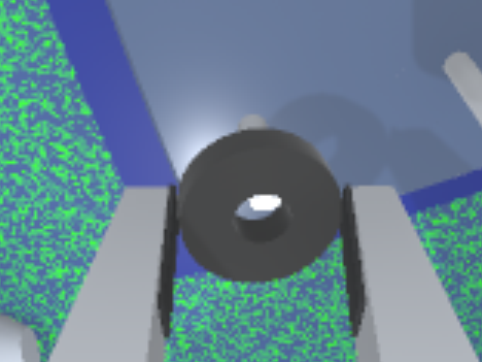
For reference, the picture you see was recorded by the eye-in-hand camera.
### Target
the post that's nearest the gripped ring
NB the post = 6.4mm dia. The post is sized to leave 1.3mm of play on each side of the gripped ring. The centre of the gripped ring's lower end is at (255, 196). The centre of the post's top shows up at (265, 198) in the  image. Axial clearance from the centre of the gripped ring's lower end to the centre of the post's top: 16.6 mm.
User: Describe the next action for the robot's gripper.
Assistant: Swing the gripped ring's back end 4 deg to the left and 7 deg further from the camera, pivoting on its leading end. Shift the gripped ring 2 mm to the right and 15 mm further from the camera. Then guide it straight on.
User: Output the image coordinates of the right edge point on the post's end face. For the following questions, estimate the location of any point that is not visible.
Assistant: (282, 195)
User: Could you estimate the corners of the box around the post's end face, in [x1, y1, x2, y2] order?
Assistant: [249, 185, 282, 211]
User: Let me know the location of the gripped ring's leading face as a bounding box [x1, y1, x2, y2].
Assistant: [176, 127, 331, 258]
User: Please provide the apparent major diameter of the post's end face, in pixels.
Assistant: 33 px
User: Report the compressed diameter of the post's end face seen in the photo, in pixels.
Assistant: 25 px
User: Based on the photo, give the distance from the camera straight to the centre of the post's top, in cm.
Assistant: 14.2 cm
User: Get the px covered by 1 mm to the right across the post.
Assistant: 5.3
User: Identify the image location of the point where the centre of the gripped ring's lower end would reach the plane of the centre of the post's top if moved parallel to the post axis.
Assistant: (245, 138)
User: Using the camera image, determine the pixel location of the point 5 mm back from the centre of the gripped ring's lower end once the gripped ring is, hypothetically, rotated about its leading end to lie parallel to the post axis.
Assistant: (258, 216)
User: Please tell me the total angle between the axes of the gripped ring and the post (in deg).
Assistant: 9 deg
